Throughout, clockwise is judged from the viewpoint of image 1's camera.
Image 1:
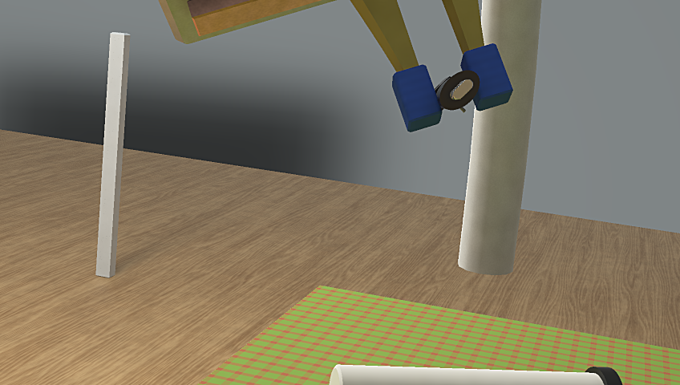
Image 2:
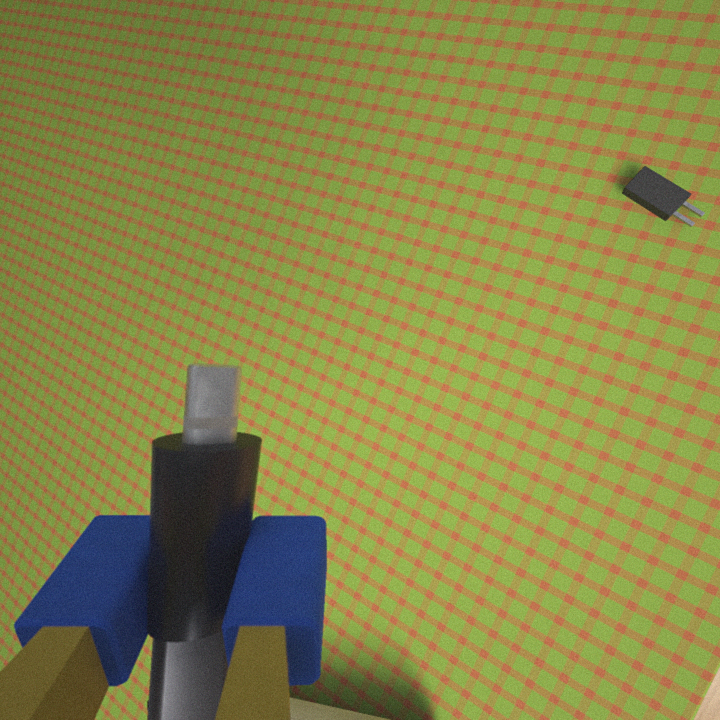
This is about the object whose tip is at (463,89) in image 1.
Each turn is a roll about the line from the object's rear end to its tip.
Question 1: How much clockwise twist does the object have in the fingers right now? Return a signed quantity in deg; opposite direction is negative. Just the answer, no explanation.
-28
